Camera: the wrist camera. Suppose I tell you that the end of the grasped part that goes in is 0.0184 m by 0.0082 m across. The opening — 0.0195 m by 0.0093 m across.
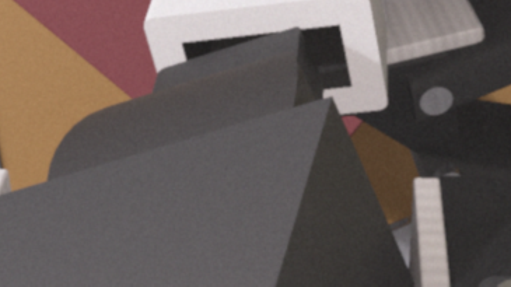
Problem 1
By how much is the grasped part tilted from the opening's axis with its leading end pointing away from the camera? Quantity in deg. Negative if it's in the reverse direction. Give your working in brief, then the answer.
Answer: Leading end at (241, 73)
30 mm back along its center line: (211, 242)
If it were straight, that would be at (207, 257)
The difference has a component of 15.1 px nearer to the camera
At about 7.46 px/mm, that's 15.1 / 7.46 = 2.0 mm
Its back end leans asin(2.0 / 30) = 4° that way, so its leading end points further from the camera
=> 4
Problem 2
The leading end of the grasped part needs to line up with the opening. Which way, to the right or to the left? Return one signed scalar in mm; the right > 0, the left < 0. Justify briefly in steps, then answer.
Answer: Leading end at (241, 73), opening at (267, 64)
Gap along the axis ≈ 1.2 mm
Pushed straight in, it lands at (243, 67)
Its miss has a component of 23.6 px to the left
Scale that way ≈ 8.19 px/mm
Offset = 23.6 / 8.19 = 2.9 mm
=> 2.9
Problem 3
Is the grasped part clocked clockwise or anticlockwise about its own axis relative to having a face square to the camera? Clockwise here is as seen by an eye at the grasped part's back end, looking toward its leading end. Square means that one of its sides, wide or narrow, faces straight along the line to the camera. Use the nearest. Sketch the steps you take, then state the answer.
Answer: Across its leading end, its midline runs from (176, 93) to (308, 52)
Square to the camera, that would run from (170, 61) to (312, 85)
So it's rolled about 31° anticlockwise
=> Anticlockwise
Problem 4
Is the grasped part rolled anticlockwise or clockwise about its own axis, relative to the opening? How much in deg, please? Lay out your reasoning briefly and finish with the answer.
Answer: Across its leading end, its midline runs from (176, 93) to (308, 52)
Matched to the opening, that would run from (171, 81) to (312, 64)
So it's rolled about 11° anticlockwise
=> Anticlockwise, 11°
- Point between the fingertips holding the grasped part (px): (213, 230)
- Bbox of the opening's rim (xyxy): [181, 24, 352, 103]
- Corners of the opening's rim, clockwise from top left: (181, 42), (340, 24), (352, 86), (198, 103)
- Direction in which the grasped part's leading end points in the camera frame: [0.03, -0.42, 0.91]
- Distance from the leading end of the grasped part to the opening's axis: 3.0 mm
